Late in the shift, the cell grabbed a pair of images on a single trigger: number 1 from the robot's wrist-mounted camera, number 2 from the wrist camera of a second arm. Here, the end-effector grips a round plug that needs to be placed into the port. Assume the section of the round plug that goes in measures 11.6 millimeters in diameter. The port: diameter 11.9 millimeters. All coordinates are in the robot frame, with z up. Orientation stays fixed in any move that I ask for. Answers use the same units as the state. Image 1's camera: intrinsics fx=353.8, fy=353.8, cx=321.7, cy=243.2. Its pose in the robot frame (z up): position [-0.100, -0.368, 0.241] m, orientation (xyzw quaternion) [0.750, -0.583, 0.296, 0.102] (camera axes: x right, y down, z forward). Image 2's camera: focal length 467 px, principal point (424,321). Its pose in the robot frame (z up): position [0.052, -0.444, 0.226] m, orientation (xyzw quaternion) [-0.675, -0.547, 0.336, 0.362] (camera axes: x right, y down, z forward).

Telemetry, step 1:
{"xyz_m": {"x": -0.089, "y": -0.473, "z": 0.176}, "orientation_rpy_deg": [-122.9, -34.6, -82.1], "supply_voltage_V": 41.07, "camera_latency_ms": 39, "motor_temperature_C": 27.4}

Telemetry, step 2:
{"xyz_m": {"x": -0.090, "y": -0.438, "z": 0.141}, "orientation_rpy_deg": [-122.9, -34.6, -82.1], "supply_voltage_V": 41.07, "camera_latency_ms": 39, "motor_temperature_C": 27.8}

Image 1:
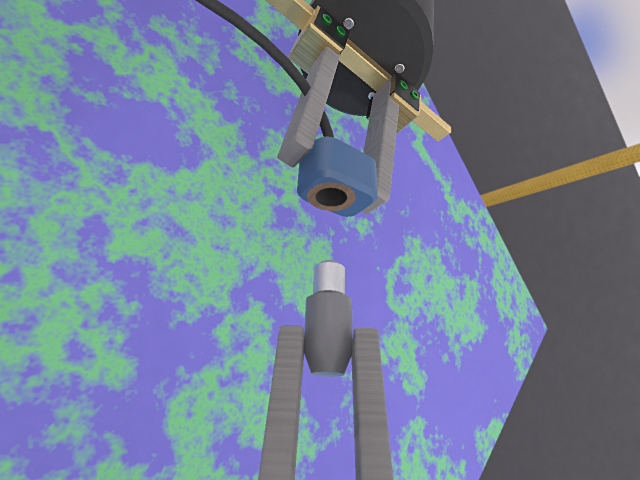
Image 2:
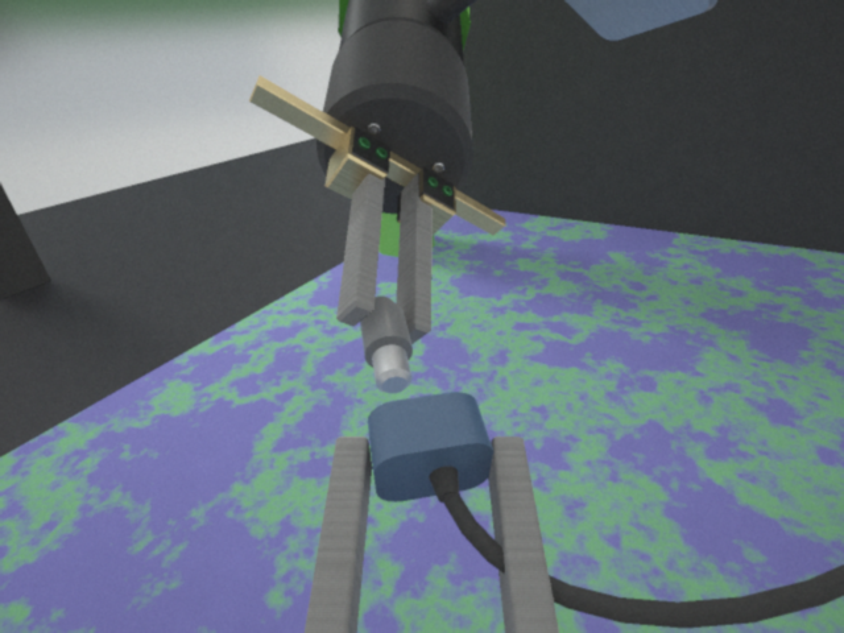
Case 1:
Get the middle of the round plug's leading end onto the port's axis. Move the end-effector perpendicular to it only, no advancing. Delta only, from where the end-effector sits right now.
{"x": 0.002, "y": 0.007, "z": 0.010}
